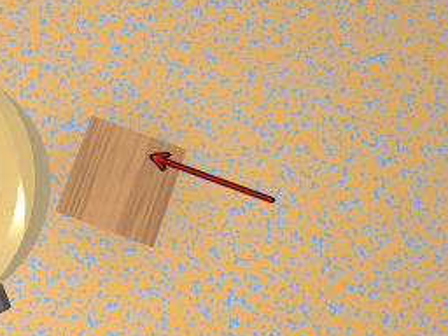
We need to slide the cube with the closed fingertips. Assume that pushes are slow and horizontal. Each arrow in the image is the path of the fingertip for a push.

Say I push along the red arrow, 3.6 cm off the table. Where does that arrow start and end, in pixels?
From (272, 200) to (152, 156)

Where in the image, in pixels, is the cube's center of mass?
(122, 182)

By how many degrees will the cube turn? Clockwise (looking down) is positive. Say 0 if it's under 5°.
-31
